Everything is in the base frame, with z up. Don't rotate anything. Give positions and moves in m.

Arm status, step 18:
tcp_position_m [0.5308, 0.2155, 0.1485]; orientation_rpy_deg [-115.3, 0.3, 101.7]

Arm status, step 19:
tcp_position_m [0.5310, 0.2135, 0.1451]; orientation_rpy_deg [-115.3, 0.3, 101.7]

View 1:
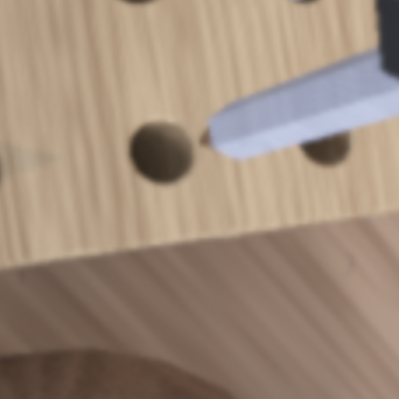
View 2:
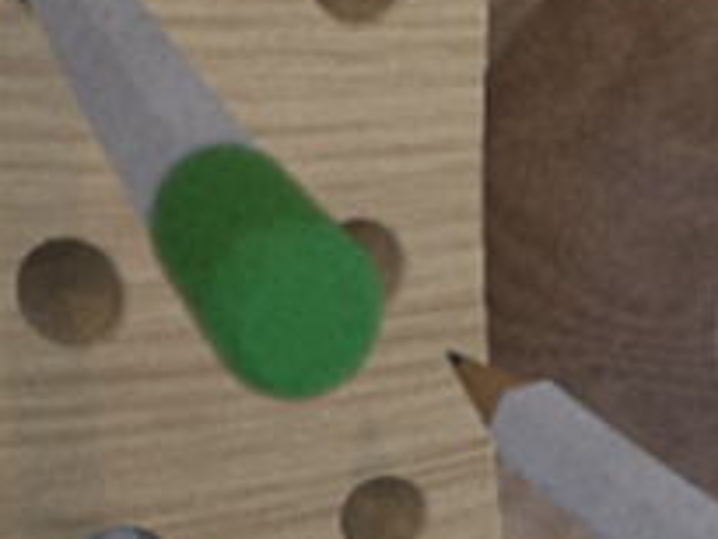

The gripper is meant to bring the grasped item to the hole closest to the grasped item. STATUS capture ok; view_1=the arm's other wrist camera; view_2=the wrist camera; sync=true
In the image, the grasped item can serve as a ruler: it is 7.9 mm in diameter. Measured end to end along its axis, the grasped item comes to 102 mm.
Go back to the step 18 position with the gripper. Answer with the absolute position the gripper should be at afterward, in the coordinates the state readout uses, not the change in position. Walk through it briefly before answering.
Now at [0.5310, 0.2135, 0.1451]
Move by [-0.0002, 0.0020, 0.0034]
x: 0.5310 - 0.0002 = 0.5308
y: 0.2135 + 0.0020 = 0.2155
z: 0.1451 + 0.0034 = 0.1485
=> [0.5308, 0.2155, 0.1485]
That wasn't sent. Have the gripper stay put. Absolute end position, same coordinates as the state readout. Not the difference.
[0.5310, 0.2135, 0.1451]
